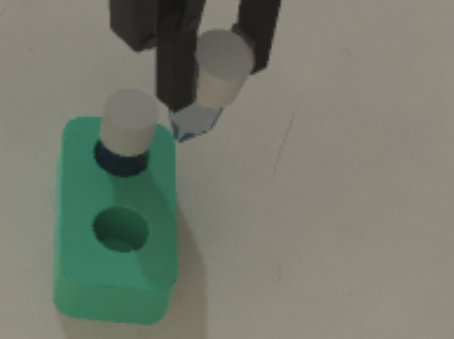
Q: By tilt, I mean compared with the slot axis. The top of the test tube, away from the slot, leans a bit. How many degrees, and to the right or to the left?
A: 8° to the right
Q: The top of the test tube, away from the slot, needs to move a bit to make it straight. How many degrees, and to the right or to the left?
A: 8° to the left
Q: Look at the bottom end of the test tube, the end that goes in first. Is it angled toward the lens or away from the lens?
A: away
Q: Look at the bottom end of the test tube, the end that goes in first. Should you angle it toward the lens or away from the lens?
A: toward
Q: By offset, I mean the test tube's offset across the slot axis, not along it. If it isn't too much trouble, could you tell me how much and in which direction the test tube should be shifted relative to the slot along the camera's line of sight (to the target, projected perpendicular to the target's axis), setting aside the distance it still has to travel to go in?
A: 8.1 mm away from the camera
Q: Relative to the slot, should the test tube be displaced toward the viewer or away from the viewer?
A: Away from the viewer
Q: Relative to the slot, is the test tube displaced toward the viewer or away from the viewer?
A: Toward the viewer
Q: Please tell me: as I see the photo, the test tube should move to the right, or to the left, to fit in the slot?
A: To the left
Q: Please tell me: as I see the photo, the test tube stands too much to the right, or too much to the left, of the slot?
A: Too much to the right
